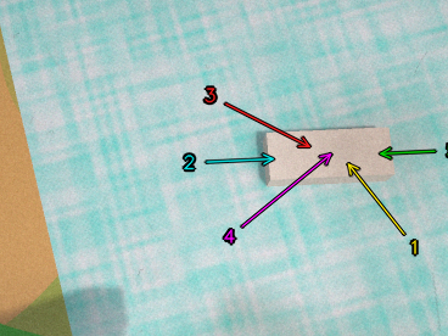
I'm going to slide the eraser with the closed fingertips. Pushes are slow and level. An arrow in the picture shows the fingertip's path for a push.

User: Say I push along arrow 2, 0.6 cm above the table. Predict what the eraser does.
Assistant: It slides along with almost no turn.
